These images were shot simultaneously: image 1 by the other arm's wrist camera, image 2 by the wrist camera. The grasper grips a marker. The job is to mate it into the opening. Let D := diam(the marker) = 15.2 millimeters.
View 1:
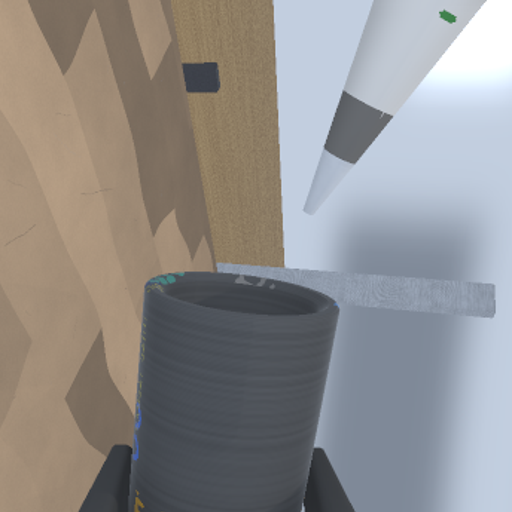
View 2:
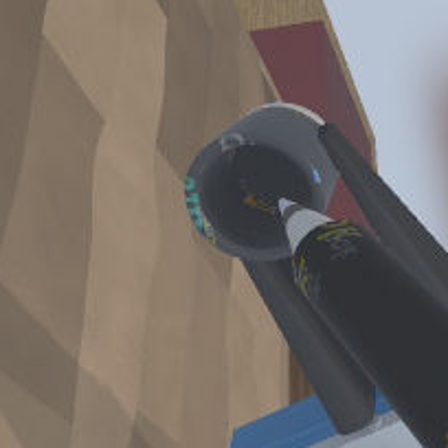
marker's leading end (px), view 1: (308,212)
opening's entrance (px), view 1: (242,291)
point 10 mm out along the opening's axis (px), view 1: (251,220)
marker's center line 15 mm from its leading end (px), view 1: (368,102)
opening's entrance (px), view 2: (255,199)
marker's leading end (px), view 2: (282,202)
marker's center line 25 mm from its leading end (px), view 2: (322,246)
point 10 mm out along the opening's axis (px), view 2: (247,211)
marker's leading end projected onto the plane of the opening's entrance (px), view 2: (290,188)
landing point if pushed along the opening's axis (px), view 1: (294,298)
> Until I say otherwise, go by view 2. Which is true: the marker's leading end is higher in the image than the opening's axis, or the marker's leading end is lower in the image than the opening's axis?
higher
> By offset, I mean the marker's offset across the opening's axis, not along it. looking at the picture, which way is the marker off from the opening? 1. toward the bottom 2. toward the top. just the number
2
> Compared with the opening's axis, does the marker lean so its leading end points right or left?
left
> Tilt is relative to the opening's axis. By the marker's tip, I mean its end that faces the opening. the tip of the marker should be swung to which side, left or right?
right
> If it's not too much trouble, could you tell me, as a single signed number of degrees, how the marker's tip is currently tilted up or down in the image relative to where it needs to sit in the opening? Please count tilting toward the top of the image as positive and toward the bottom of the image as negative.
+7°
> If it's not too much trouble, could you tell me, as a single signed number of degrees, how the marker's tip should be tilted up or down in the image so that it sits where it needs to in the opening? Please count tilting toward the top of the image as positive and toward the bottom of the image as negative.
-7°
